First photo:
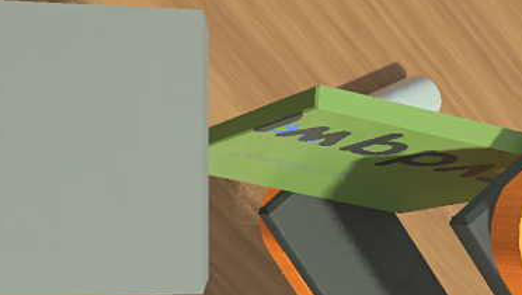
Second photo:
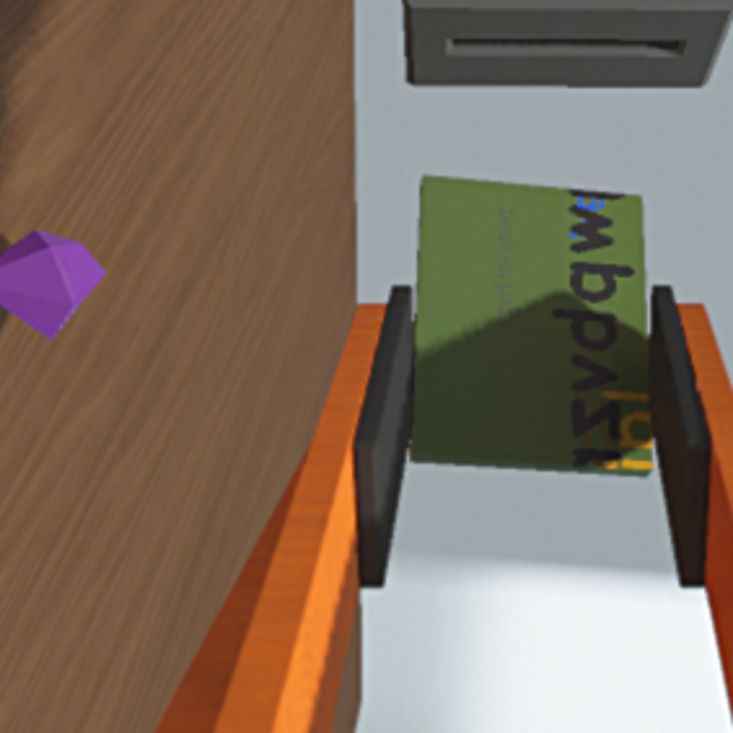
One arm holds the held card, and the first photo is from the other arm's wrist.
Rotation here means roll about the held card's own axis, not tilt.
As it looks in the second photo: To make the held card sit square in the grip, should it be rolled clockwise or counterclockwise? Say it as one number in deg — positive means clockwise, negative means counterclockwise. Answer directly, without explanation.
-10
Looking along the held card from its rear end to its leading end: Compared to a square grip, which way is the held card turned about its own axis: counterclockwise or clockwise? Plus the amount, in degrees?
Clockwise, 10 deg
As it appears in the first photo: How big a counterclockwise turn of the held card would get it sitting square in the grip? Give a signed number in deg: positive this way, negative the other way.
-10
